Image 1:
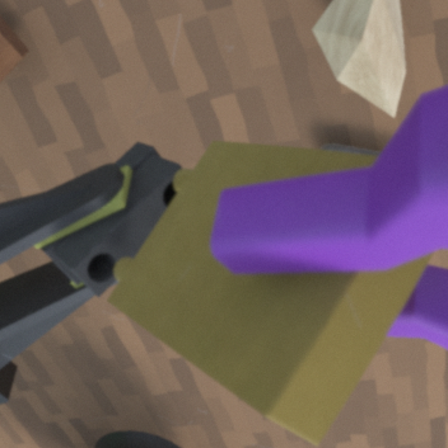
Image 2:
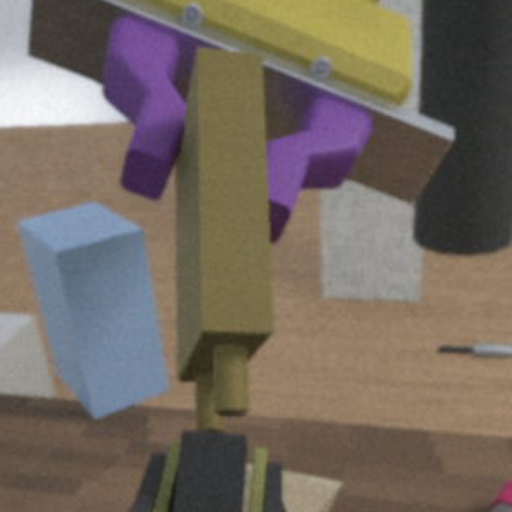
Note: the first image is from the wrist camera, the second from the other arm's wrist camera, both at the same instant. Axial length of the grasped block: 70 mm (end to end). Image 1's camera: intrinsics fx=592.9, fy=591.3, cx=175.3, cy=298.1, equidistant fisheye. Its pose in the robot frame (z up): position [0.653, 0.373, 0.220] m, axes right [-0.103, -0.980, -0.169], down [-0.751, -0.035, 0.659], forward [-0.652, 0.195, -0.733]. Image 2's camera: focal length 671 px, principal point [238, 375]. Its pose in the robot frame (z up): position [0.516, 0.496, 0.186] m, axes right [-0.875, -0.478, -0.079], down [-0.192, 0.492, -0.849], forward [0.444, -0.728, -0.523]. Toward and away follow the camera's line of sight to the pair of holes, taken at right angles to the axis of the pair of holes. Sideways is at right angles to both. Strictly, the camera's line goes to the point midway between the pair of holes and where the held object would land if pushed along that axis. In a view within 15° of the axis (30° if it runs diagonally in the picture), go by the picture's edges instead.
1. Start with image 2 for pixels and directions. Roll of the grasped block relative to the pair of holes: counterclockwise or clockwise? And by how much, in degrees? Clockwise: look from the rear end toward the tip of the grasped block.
counterclockwise, 12°
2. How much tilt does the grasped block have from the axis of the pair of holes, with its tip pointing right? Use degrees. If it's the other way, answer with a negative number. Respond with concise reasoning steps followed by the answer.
Tip at [220, 424]
50 mm back along its center line: [215, 193]
If it were straight, that would be at [241, 190]
The difference has a component of 26.3 px left
At about 4.69 px/mm, that's 26.3 / 4.69 = 5.6 mm
Its rear end leans asin(5.6 / 50) = 6° that way, so its tip points right
So: +6
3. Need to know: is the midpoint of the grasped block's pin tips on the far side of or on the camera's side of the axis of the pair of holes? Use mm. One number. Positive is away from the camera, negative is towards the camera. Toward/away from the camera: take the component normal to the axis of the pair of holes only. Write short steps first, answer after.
Image 2: tip at [220, 424], pair of holes at [219, 440]
Image 1: tip at [154, 224], pair of holes at [139, 231]
Let g be the gap along the axis, d the offset away from image 2's camera, and s the offset to the right in image 2
s ≈ -0.1 mm
In image 2 it looks 3.2 mm out along the axis: 1.0 g - 0.08 d = 3.2
In image 1 it looks -3.1 mm across the axis (down is positive): -0.97 d + 0.23 s = -3.1
Solving: g = 3.5 mm, d = 3.2 mm
So: +3.2
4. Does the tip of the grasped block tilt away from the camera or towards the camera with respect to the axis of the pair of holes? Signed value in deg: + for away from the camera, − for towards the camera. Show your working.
Tip at [220, 424]
50 mm back along its center line: [215, 193]
If it were straight, that would be at [241, 190]
The difference has a component of 4.8 px away from the camera
At about 2.07 px/mm, that's 4.8 / 2.07 = 2.3 mm
Its rear end leans asin(2.3 / 50) = 3° that way, so its tip points towards the camera
So: -3
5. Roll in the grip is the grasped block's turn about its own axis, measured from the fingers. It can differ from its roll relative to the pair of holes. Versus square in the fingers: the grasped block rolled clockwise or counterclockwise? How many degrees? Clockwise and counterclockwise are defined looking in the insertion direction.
clockwise, 1°
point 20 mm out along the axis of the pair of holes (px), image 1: [181, 256]
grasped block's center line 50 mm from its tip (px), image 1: [287, 273]
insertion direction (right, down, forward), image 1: [-0.49, -0.36, 0.79]
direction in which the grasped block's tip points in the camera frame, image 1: [-0.46, -0.26, 0.85]
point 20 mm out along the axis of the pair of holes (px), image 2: [228, 340]
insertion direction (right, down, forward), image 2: [-0.09, 0.98, -0.17]
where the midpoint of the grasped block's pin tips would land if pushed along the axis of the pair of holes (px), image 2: [218, 442]
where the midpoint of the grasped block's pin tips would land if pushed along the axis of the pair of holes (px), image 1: [148, 221]
